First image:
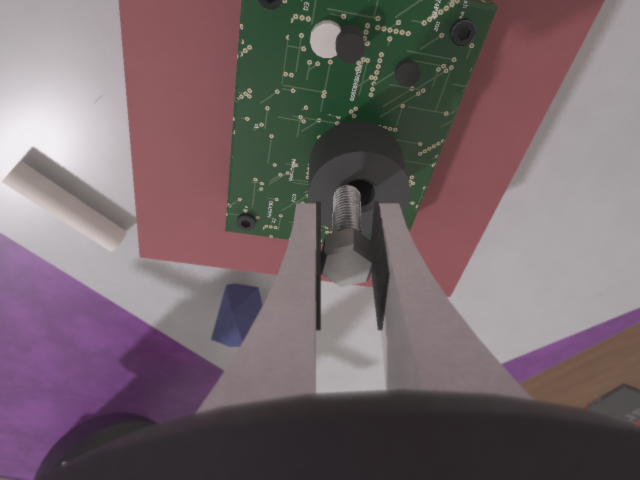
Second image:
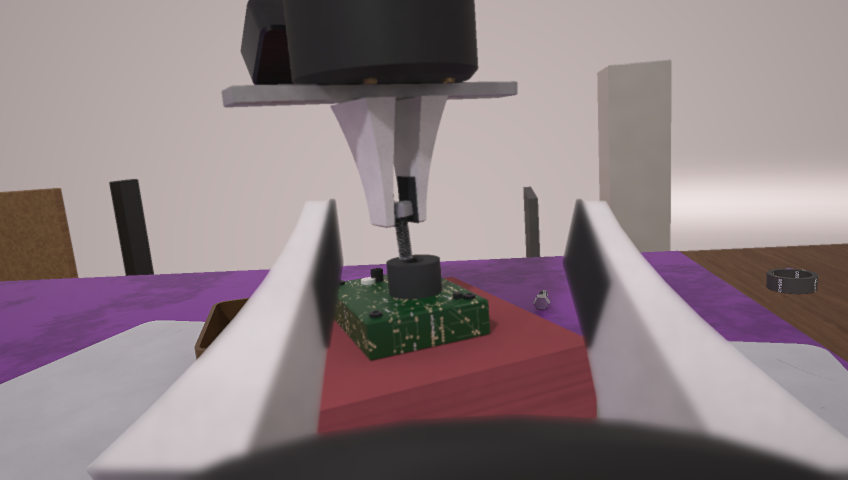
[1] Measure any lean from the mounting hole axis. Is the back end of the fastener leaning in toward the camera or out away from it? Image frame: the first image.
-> toward
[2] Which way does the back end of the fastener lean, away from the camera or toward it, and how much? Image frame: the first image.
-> Toward the camera, 2 degrees.
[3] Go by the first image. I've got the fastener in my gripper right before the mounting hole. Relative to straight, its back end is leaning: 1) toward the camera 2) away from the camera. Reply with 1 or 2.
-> 1
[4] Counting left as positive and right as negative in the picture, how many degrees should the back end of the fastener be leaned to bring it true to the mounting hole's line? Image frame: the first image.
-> -2°
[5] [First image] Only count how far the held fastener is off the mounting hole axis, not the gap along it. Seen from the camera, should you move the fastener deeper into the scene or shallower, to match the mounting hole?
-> Deeper
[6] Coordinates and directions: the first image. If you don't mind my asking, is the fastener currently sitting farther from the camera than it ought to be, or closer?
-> closer
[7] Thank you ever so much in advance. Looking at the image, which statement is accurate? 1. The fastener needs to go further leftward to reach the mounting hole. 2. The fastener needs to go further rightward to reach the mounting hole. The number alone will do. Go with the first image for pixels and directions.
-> 2
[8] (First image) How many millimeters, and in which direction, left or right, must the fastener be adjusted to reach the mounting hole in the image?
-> 2.6 mm, right
